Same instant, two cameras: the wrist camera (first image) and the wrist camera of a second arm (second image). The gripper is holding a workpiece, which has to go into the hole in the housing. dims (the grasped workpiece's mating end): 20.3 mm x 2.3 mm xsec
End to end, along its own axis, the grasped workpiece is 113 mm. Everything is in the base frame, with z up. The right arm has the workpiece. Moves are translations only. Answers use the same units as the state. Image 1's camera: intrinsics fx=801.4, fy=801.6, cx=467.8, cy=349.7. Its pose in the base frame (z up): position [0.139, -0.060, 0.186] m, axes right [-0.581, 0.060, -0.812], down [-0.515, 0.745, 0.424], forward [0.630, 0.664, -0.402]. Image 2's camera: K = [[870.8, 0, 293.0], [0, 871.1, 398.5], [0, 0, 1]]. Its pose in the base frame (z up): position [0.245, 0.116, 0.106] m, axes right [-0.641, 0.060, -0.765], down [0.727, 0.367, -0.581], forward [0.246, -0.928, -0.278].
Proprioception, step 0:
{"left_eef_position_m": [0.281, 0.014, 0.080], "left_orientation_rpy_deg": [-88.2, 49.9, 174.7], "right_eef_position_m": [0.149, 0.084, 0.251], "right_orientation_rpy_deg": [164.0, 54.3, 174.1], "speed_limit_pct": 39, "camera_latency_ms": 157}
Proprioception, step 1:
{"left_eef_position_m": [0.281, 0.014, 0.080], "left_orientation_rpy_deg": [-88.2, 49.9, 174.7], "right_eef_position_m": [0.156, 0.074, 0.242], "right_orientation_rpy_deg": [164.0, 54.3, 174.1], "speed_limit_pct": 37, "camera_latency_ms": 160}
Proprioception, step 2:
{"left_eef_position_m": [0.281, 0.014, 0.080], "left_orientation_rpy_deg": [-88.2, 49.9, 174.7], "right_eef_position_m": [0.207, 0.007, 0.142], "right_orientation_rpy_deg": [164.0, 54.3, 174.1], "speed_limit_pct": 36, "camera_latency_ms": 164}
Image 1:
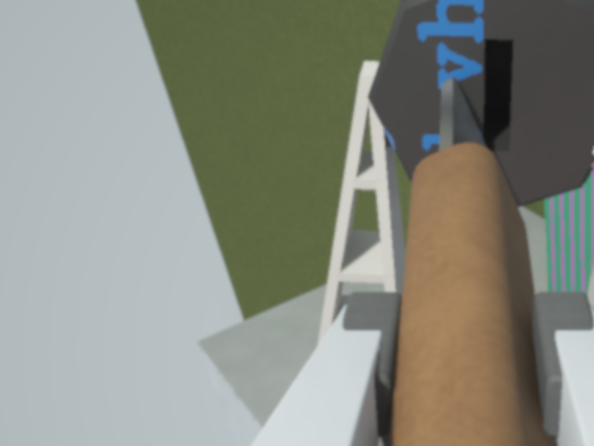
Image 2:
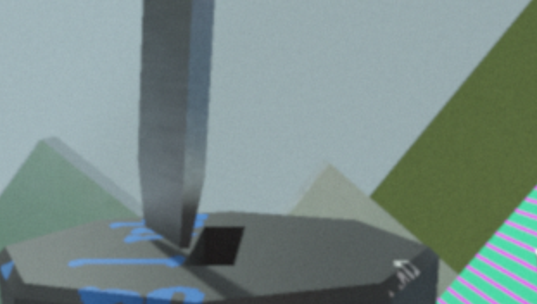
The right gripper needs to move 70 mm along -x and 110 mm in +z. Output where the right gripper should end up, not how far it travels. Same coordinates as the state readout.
[0.137, 0.007, 0.252]
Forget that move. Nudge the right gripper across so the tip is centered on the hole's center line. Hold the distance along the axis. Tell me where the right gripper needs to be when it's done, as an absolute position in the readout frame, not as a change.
[0.203, 0.005, 0.137]
